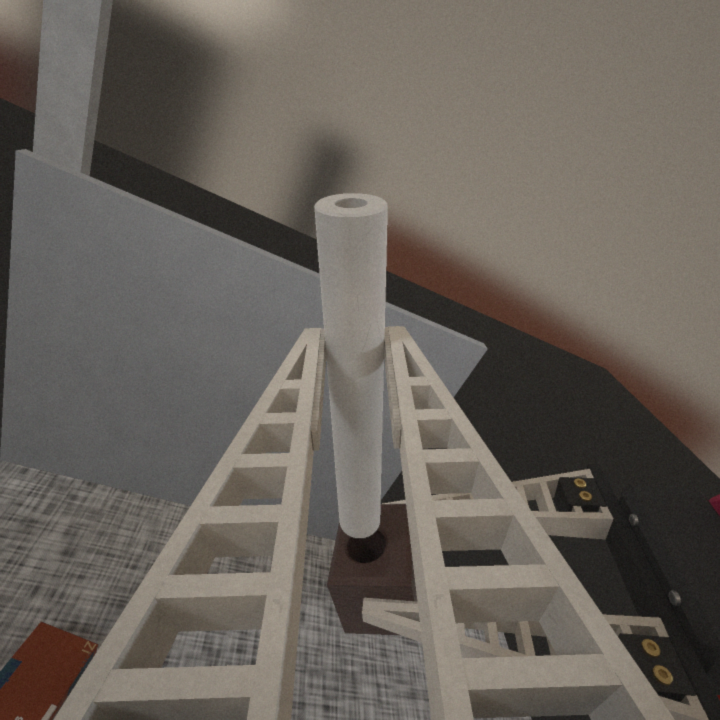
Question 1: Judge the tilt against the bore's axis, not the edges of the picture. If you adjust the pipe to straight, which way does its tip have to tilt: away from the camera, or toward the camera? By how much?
Toward the camera, 9 degrees
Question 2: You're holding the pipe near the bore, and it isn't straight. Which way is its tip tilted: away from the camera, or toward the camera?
away
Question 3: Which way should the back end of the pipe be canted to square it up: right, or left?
It should be canted left.
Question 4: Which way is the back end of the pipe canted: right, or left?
It's canted right.
